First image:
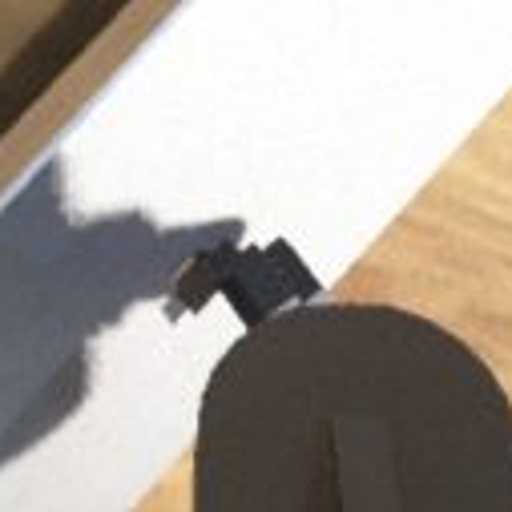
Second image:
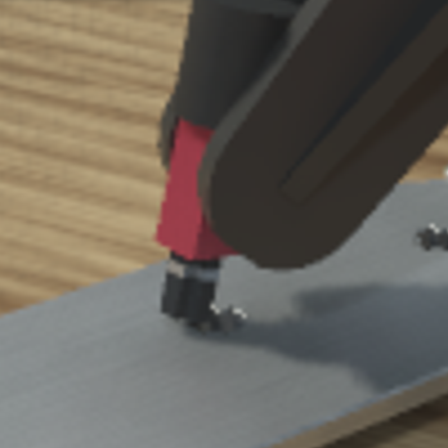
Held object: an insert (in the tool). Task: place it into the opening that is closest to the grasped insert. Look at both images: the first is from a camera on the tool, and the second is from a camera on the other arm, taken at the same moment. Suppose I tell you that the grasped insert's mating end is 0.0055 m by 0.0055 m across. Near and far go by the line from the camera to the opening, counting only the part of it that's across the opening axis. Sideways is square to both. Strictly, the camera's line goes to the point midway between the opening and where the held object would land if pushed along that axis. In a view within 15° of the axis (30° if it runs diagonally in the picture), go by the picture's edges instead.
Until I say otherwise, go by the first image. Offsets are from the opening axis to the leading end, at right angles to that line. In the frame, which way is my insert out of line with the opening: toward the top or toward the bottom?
top
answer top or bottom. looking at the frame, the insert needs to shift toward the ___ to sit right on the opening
bottom
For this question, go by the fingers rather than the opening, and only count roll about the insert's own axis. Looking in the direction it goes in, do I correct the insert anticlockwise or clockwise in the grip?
clockwise
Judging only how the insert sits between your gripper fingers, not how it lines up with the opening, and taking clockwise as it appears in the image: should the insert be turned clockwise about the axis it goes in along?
Yes
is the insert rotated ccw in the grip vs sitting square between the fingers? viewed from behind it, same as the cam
yes
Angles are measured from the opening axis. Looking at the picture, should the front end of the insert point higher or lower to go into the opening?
lower
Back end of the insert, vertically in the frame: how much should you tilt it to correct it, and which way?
14°, up
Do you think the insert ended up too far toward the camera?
No
